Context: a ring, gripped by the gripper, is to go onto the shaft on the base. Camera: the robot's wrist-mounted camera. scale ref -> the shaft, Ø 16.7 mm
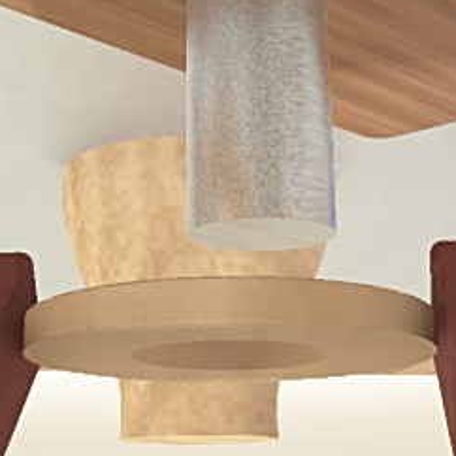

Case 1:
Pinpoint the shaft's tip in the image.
(261, 235)
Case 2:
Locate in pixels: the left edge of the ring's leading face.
(28, 320)
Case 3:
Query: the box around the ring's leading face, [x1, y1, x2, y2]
[25, 275, 434, 349]
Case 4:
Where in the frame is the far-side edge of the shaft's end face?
(260, 251)
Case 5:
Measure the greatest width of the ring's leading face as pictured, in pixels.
409
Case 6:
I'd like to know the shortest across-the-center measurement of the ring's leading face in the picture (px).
75
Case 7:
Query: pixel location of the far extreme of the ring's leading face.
(232, 349)
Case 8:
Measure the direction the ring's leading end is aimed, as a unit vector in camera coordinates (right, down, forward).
[-0.01, -0.93, 0.37]
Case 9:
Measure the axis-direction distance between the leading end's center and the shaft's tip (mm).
9.0
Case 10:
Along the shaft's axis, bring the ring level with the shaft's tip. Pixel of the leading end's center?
(229, 236)
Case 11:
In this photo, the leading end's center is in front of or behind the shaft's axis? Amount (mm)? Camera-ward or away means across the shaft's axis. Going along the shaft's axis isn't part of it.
0.2 mm behind
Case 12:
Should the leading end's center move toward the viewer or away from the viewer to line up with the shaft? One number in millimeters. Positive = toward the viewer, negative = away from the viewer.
0.2
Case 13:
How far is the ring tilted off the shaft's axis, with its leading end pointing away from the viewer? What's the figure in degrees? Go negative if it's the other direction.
1
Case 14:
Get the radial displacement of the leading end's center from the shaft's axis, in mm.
3.6
